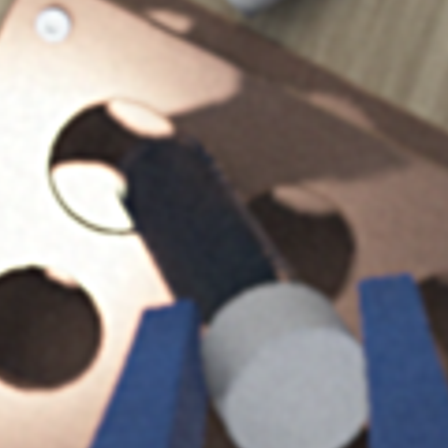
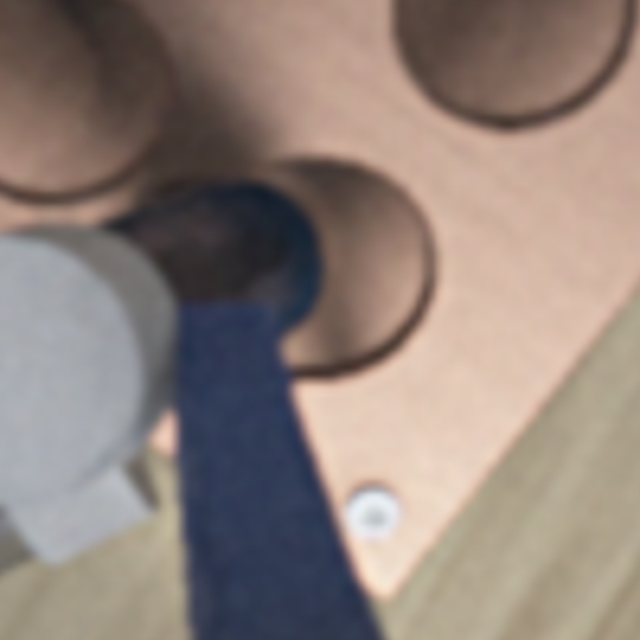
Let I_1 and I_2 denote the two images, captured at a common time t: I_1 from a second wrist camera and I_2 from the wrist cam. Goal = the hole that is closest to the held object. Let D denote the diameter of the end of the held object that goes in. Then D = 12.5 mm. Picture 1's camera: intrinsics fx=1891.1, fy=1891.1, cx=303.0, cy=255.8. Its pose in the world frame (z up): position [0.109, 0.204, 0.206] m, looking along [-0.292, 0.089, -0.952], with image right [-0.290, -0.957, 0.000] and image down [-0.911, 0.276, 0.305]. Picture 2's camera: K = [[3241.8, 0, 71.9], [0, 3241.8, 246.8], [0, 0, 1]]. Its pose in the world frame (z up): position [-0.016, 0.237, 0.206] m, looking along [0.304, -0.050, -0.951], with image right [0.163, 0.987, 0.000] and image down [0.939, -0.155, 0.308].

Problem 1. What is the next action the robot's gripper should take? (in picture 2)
Swing the held object's tail end 14.3° right and 14.5° away from the camera, pivoting on its tip. Move the held object 5 mm right and 2 mm away from the camera. Then push it straight in.
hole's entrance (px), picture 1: [117, 168]
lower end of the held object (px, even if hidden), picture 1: [162, 177]
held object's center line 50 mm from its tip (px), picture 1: [291, 380]
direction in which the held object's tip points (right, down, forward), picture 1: [-0.31, -0.43, 0.85]
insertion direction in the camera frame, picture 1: [0.00, -0.30, 0.95]
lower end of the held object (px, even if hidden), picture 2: [241, 263]
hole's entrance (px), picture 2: [316, 270]
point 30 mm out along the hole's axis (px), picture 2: [351, 421]
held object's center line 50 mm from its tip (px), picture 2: [27, 364]
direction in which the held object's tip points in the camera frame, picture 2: [0.29, -0.11, 0.95]
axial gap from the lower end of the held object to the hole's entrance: 2 mm
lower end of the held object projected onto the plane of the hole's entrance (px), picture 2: [240, 253]
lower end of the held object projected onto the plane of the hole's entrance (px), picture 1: [163, 173]
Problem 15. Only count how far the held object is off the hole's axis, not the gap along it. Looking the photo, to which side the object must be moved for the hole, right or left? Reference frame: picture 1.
Left
